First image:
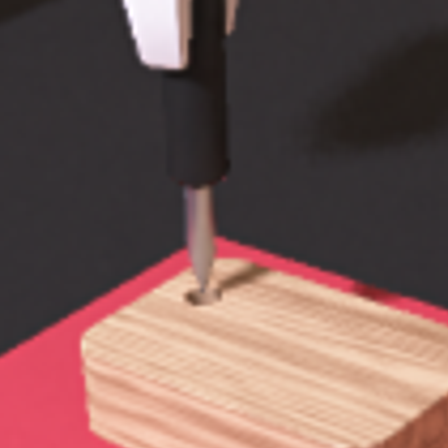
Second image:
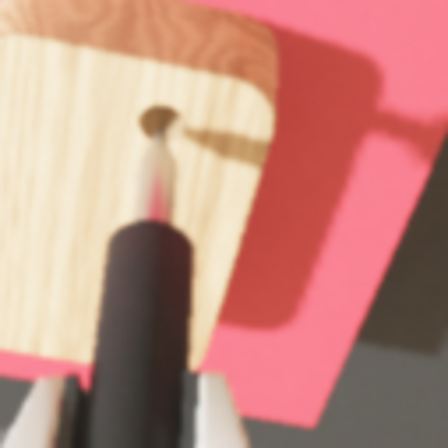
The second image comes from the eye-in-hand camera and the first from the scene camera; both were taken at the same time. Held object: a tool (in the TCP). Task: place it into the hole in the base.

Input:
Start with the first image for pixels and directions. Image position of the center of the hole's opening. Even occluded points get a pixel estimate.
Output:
(203, 296)

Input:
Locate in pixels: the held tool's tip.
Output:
(203, 291)

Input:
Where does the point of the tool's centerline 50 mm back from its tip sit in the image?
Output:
(191, 32)

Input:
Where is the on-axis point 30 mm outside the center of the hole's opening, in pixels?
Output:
(190, 146)

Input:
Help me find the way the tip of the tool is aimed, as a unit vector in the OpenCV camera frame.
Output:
[0.03, 0.92, 0.38]

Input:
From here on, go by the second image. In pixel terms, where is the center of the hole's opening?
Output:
(162, 123)

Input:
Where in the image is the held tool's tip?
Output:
(161, 129)

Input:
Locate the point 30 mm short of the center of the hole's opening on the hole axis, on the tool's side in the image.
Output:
(137, 275)

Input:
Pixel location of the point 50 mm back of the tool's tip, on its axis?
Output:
(135, 422)

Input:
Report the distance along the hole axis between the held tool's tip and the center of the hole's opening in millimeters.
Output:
1.1 mm

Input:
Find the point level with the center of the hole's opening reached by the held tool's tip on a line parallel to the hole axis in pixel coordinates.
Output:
(162, 125)

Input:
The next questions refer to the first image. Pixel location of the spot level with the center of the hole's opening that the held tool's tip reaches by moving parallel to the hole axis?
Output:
(204, 296)

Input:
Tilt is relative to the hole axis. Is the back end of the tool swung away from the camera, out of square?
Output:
Yes

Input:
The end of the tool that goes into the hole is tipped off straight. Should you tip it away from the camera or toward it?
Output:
away

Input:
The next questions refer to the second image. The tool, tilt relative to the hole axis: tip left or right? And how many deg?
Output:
Left, 3°
